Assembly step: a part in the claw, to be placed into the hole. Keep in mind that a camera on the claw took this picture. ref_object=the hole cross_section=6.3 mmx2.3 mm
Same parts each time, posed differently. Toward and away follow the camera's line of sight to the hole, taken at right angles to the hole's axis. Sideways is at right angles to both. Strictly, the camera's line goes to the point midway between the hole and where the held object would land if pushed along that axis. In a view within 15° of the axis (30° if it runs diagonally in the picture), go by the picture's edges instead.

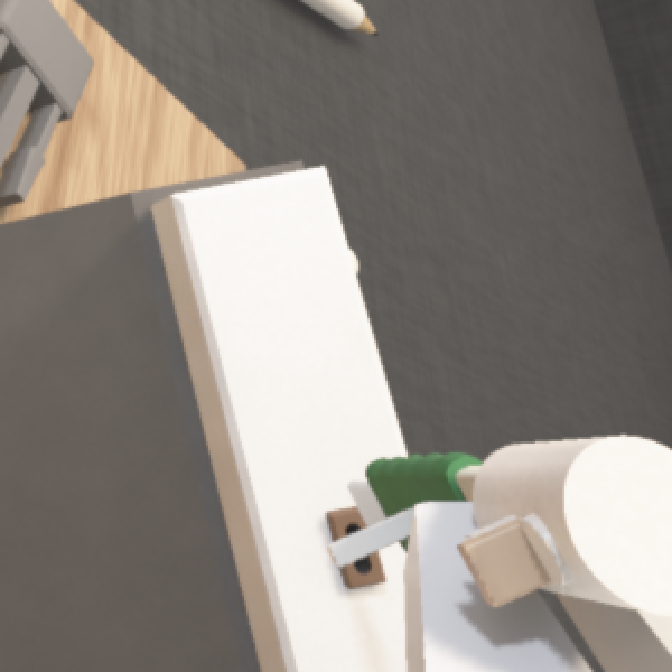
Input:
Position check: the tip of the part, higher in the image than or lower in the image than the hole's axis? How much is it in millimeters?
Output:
Higher, 5.2 mm

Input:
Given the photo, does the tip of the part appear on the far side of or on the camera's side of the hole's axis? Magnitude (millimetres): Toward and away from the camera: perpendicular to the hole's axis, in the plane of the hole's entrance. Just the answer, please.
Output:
Camera's side, 5.9 mm
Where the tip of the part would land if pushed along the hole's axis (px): [330, 489]
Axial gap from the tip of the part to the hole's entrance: 12.3 mm

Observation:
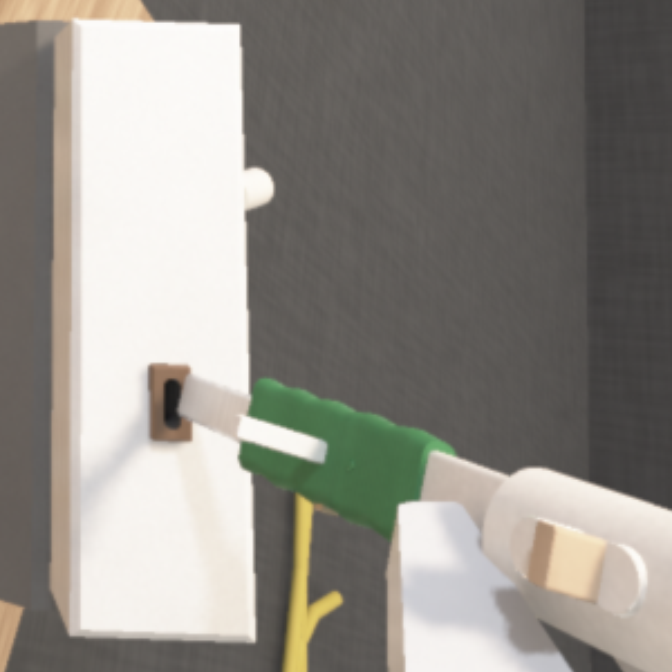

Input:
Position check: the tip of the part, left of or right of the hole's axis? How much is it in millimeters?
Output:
Right, 1.5 mm

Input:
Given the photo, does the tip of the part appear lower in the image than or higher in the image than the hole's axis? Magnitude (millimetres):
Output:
Higher, 1.3 mm
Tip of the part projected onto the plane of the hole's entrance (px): [183, 393]
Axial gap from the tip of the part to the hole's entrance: 1.7 mm

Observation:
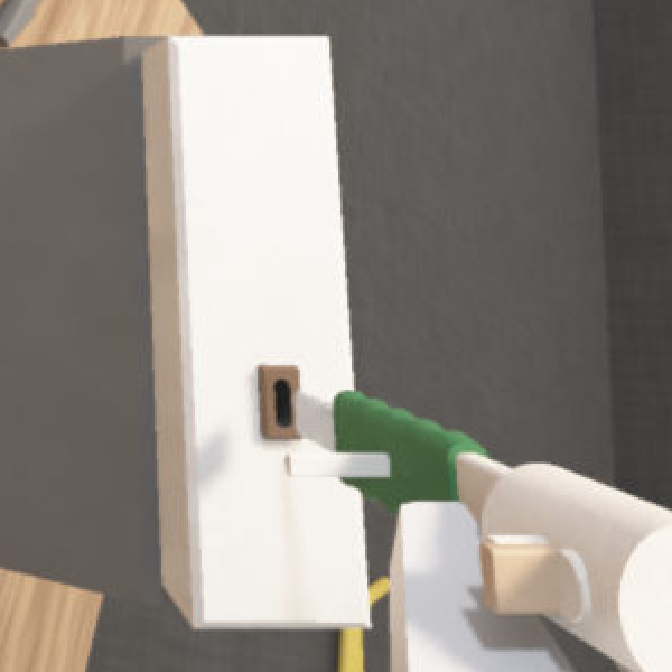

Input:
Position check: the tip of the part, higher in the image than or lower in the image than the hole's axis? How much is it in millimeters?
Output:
0.0 mm

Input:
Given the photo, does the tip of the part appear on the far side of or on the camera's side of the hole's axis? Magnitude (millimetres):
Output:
0.0 mm
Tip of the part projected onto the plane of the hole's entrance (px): [283, 403]
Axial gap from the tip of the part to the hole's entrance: 6.8 mm

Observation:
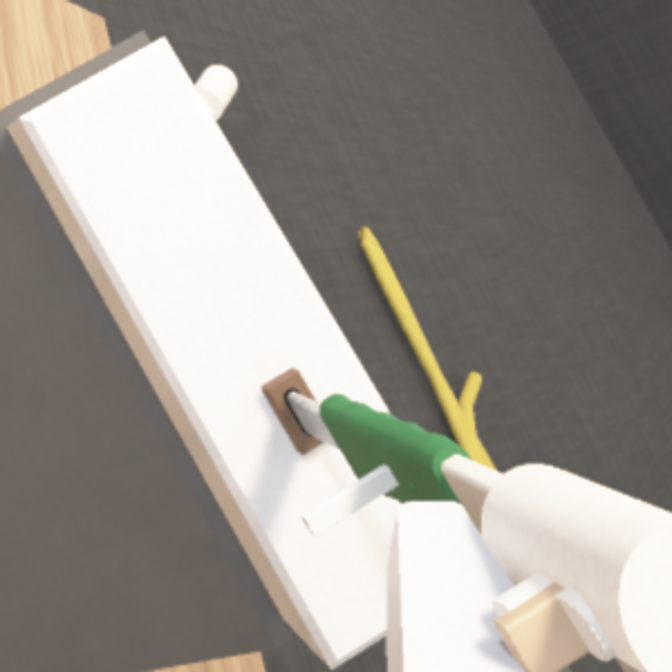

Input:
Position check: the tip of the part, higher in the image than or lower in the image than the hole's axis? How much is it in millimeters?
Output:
0.0 mm
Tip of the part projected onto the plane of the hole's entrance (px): [301, 412]
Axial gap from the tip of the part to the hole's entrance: 0.2 mm

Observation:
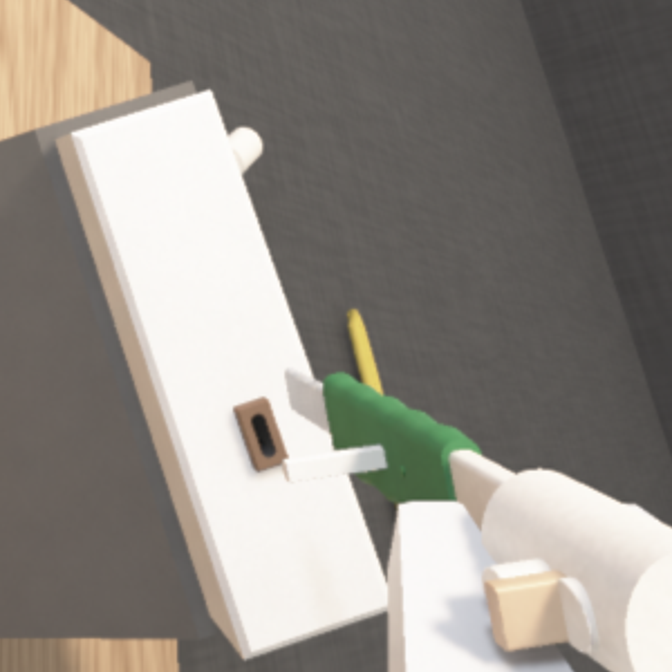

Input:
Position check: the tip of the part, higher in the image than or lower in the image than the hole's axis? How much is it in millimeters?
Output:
Higher, 7.4 mm

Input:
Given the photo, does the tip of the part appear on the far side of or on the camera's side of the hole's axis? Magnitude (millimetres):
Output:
Camera's side, 7.5 mm
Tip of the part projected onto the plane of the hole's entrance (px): [238, 363]
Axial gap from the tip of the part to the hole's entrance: 23.2 mm

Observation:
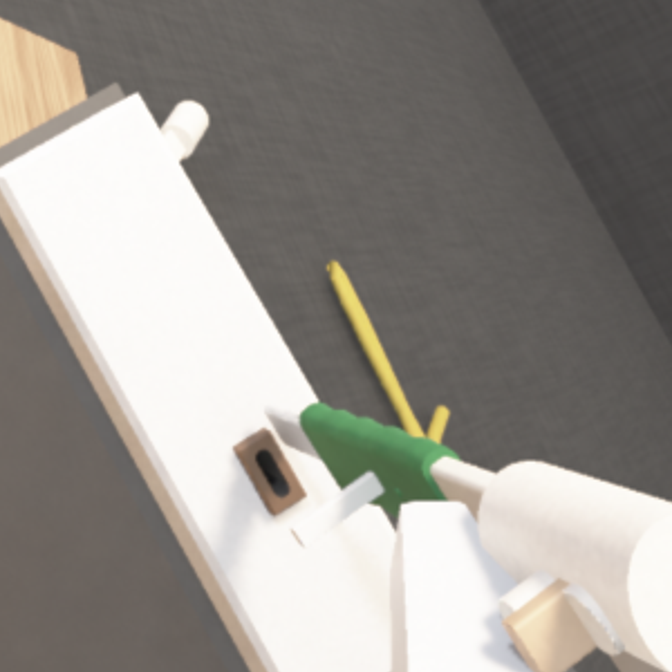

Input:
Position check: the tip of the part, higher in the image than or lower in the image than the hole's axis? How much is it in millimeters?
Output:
Higher, 5.7 mm
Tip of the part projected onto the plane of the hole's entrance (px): [273, 422]
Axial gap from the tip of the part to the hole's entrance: 1.7 mm

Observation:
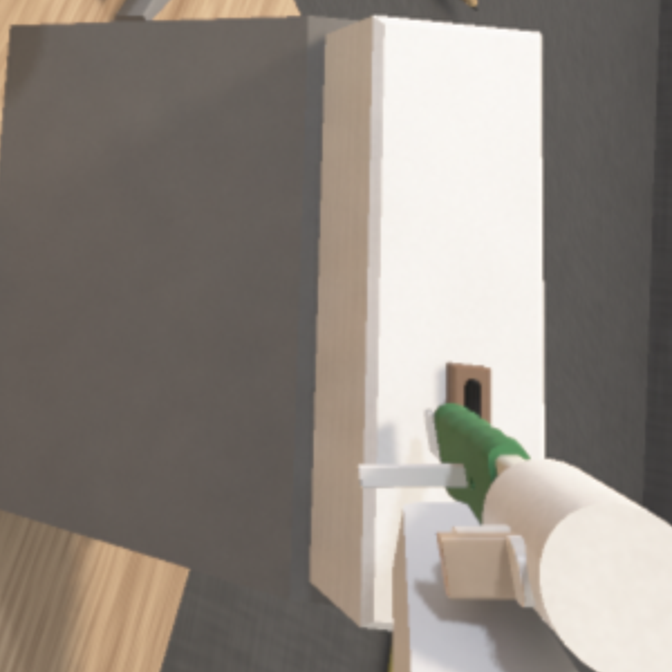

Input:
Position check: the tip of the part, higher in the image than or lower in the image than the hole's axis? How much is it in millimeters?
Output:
Lower, 5.0 mm

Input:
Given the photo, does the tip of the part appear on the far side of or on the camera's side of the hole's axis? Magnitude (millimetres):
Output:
Camera's side, 5.0 mm
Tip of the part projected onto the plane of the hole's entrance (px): [425, 428]
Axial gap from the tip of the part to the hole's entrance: 1.9 mm

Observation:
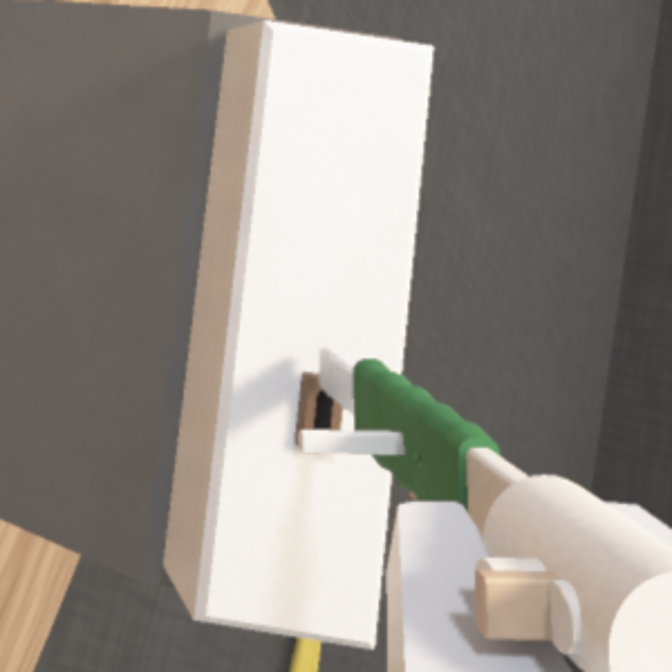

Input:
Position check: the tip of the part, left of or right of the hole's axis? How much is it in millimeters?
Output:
Left, 0.1 mm

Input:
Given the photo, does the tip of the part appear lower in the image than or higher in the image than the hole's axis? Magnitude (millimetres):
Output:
Higher, 6.2 mm
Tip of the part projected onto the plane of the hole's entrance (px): [320, 365]
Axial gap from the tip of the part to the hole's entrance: 1.6 mm
